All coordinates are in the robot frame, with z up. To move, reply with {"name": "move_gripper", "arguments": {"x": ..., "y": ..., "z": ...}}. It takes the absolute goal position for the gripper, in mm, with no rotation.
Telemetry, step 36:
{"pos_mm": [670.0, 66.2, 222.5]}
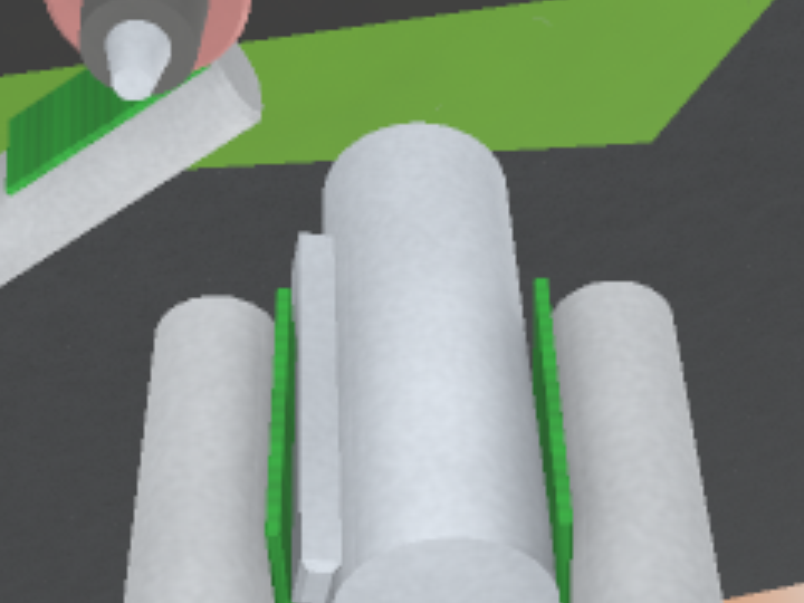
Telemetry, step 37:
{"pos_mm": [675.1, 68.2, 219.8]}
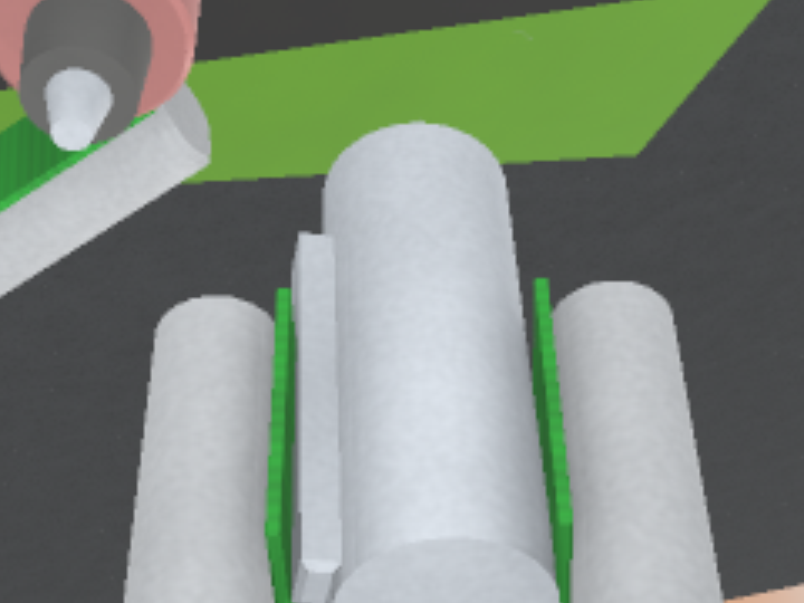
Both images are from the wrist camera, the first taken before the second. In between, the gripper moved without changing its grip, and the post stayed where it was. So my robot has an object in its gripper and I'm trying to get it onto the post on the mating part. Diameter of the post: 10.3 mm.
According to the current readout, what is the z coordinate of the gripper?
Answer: 219.8 mm

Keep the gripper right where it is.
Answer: {"name": "move_gripper", "arguments": {"x": 675.1, "y": 68.2, "z": 219.8}}

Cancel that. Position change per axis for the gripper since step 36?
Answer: [5.1, 2.0, -2.7]
